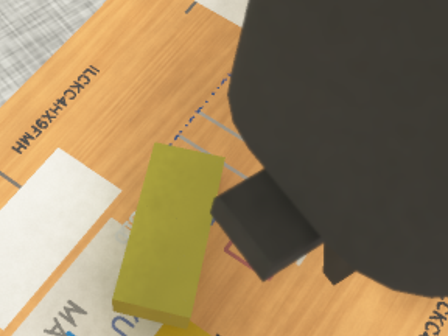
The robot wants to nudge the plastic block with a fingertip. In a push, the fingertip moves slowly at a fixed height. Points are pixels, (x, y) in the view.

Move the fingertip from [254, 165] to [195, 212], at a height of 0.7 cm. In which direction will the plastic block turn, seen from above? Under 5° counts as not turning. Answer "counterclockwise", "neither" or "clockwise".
counterclockwise
